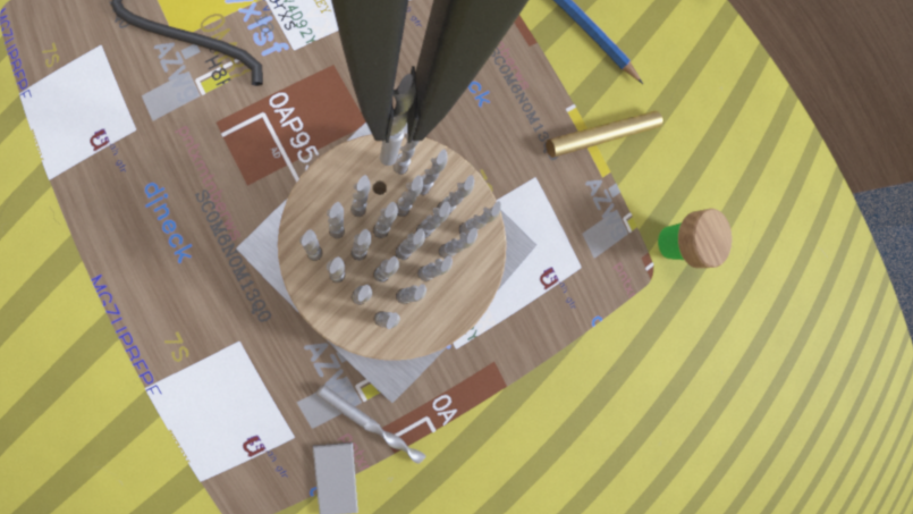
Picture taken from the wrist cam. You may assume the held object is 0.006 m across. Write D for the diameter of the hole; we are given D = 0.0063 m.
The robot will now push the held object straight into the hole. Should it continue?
Yes. It's lined up and straight, so push it straight in.

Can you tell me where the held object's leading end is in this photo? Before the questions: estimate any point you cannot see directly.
(387, 158)

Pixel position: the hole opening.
(379, 187)

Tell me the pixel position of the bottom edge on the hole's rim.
(380, 194)

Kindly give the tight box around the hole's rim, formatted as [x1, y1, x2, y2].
[372, 180, 387, 194]

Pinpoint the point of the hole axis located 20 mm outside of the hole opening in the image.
(383, 176)

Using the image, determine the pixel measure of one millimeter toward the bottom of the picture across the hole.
2.2

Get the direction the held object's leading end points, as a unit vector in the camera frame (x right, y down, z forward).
[0.01, 0.22, 0.98]

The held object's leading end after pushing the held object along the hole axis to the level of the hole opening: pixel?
(379, 187)
